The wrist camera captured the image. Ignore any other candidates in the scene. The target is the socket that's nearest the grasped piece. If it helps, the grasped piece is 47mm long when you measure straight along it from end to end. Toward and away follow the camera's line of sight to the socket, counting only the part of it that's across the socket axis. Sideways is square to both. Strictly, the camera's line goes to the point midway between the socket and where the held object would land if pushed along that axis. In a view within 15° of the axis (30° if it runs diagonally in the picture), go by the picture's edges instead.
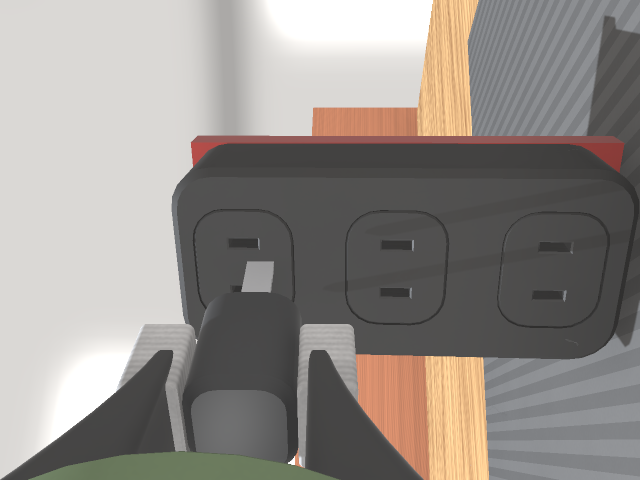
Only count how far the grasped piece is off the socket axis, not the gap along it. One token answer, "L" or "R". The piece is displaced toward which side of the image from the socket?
R
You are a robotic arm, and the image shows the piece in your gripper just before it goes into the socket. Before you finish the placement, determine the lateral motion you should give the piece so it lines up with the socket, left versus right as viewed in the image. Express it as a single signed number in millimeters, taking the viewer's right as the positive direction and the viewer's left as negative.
-6 mm
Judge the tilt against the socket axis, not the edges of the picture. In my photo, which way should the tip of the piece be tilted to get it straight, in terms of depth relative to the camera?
Away from the camera
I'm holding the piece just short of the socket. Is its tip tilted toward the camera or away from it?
Toward the camera.
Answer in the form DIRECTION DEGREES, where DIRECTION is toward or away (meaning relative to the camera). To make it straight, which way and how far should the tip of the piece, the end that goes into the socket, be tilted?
away 5
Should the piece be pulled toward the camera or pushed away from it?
pulled
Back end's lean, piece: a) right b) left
a
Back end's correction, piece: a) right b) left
b
